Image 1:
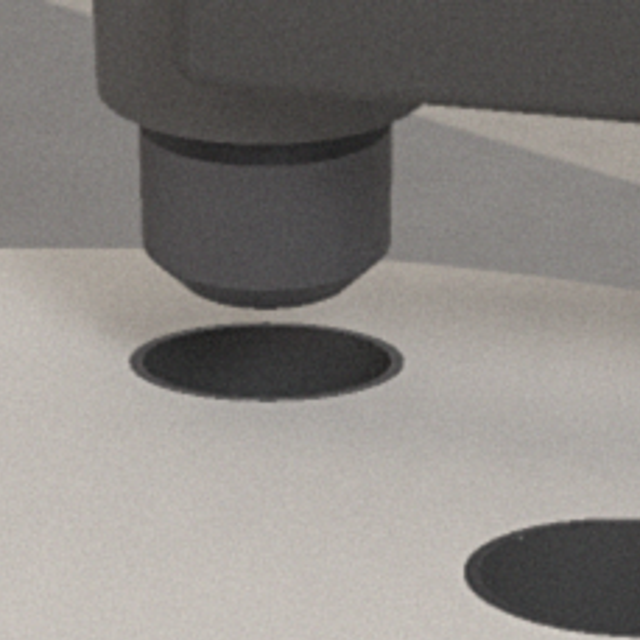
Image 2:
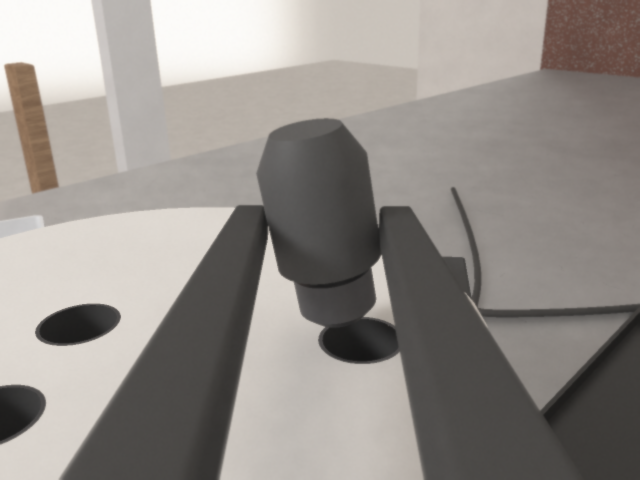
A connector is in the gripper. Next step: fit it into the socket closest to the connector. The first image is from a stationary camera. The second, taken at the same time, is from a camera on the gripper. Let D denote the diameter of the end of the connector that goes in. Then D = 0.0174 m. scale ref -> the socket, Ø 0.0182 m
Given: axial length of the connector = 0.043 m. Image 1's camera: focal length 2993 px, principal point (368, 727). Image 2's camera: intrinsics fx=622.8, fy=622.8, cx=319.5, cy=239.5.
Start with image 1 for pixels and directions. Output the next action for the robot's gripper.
Swing the connector's top 9 deg to the far side, pivoting on its tip. Move the connector 5.1 mm to the far side. Then guide it straight in.
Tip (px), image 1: (267, 274)
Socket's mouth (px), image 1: (266, 360)
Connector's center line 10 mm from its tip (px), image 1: (265, 138)
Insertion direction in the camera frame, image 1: [-0.01, 0.92, 0.40]
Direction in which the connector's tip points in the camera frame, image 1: [-0.01, 0.85, 0.53]
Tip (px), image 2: (339, 312)
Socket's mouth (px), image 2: (361, 339)
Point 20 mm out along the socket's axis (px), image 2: (361, 261)
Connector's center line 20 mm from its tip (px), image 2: (324, 232)
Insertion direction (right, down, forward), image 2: [0.02, 0.92, 0.40]
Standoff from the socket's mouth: 7.8 mm
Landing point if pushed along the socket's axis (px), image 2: (340, 341)
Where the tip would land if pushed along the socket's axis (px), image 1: (267, 381)
